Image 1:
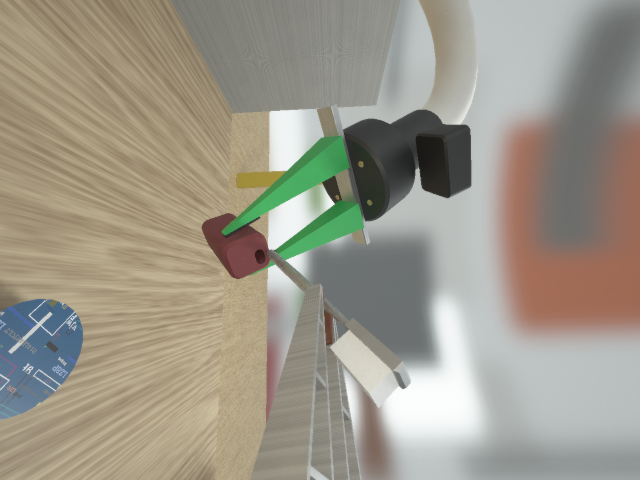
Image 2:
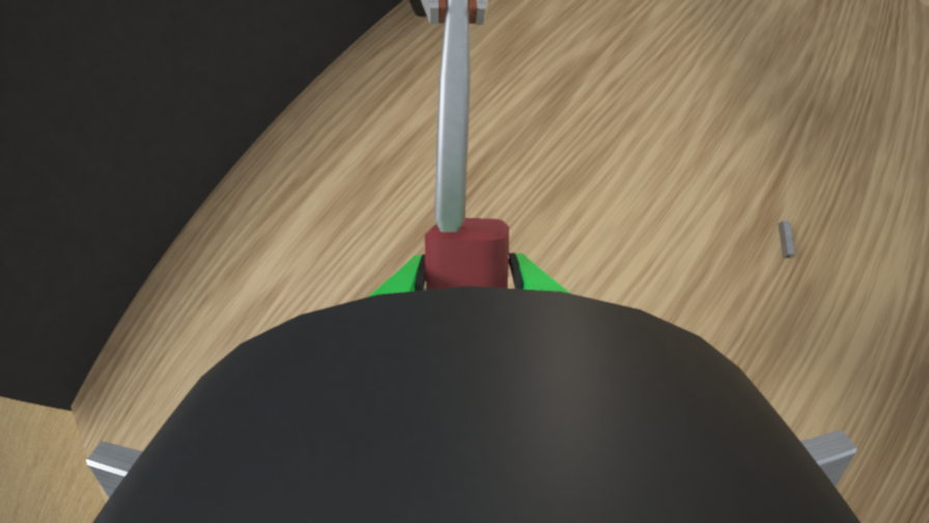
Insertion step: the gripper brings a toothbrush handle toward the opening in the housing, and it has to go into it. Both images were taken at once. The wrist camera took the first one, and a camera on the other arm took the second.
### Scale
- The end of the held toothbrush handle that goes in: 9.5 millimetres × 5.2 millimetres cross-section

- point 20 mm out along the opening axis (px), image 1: (272, 267)
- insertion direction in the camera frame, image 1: [-0.56, -0.27, 0.78]
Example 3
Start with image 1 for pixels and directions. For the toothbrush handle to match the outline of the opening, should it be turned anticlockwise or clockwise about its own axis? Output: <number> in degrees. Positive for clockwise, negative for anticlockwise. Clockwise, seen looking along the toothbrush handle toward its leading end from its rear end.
14
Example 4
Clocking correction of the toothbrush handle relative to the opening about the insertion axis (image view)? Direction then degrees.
CW 14 deg
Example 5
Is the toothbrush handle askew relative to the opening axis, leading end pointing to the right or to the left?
right
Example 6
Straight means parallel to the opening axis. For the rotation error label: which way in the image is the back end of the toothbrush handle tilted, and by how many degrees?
Left, 4°
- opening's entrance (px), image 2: (456, 227)
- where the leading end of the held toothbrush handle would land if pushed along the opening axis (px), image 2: (449, 232)
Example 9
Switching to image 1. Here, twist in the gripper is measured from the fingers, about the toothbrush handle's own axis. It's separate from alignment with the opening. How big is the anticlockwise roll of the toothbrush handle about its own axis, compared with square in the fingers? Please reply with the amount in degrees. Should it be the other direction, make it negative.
0
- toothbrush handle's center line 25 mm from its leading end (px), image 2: (452, 148)
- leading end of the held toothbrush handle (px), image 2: (449, 231)
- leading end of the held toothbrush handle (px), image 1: (270, 253)
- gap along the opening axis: 0.0003 m
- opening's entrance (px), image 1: (260, 256)
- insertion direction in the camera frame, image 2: [0.00, 0.96, 0.26]
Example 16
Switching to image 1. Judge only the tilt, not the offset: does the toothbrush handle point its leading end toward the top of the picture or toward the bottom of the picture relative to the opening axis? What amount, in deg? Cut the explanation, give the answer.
1 degree down
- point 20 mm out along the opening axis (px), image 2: (455, 165)
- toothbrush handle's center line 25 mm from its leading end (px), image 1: (284, 266)
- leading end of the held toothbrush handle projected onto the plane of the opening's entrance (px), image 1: (270, 253)
